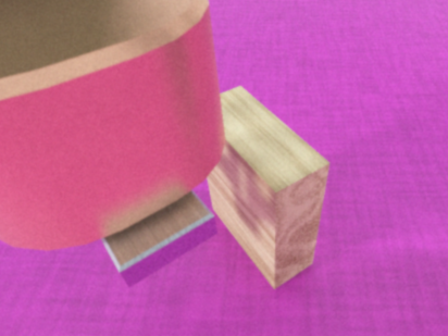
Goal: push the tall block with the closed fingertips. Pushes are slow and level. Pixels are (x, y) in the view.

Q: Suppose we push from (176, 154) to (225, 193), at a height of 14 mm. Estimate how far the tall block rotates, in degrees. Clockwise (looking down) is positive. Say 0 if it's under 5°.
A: 0
